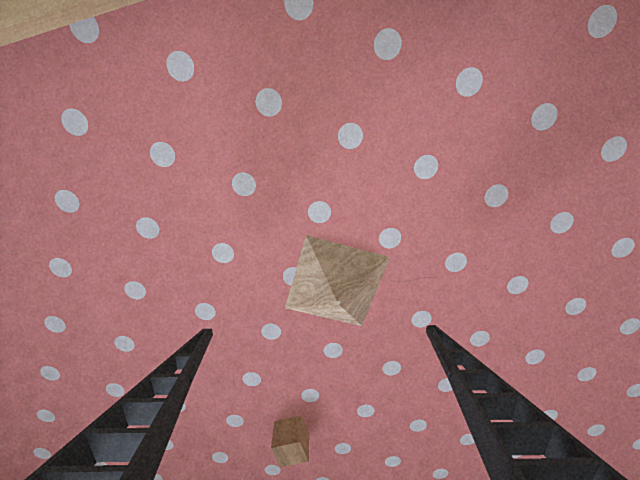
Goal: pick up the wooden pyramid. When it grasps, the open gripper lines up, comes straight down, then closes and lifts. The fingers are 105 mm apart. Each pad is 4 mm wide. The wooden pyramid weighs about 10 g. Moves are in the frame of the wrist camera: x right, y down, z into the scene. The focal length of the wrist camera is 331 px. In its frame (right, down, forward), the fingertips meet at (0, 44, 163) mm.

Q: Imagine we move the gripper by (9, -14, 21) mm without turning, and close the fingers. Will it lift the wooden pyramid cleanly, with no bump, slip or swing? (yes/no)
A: no

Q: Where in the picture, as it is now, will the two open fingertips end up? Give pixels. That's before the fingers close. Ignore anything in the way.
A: (241, 295) and (430, 293)

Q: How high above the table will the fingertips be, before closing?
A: 11 mm
